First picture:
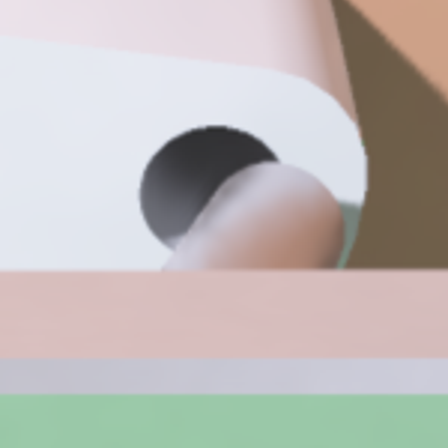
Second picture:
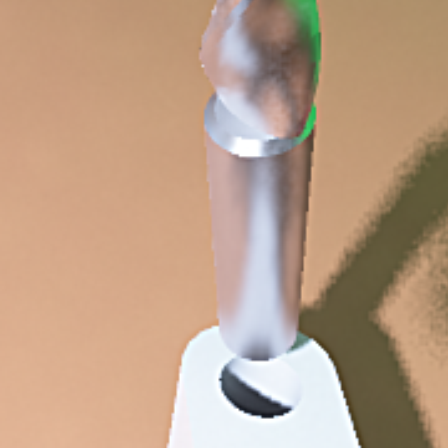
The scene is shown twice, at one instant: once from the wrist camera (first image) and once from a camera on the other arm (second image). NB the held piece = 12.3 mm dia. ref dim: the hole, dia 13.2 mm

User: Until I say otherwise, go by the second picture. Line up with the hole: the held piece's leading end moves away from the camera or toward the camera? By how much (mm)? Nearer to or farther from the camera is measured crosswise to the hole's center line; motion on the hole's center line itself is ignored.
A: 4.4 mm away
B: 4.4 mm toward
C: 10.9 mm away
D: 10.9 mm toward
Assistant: B
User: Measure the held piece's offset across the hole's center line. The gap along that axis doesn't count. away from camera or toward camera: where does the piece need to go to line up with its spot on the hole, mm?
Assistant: toward camera, 4.4 mm
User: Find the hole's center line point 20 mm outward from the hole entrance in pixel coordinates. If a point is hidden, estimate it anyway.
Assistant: (283, 298)
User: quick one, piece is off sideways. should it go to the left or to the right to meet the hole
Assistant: to the right
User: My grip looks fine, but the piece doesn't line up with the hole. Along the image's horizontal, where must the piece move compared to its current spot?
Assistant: To the right of it.
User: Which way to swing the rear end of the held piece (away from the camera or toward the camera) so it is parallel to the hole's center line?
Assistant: away
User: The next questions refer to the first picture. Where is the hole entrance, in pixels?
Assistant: (213, 194)
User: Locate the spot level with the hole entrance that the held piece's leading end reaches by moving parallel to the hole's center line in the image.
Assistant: (270, 193)
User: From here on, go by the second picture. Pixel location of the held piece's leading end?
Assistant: (258, 330)
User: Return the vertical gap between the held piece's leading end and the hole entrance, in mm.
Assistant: 7.5 mm
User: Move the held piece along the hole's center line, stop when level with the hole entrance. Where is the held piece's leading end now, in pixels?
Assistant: (250, 360)
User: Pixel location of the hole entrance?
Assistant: (260, 384)
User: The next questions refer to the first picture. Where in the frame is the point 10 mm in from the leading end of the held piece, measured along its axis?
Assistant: (261, 254)
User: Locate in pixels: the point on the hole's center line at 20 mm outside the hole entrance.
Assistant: (224, 295)
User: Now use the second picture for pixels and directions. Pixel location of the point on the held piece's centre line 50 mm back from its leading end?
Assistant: (259, 119)
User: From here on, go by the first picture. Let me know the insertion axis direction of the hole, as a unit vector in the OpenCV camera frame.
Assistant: [0.00, -0.49, 0.87]
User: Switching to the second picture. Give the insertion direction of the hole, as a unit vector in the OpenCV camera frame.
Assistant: [-0.02, 0.71, 0.70]
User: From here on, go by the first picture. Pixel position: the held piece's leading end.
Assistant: (276, 229)
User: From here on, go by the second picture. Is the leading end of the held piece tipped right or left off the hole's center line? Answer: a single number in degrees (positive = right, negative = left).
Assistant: 6.0
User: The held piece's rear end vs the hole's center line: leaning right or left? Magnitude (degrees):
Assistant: left, 6.0°
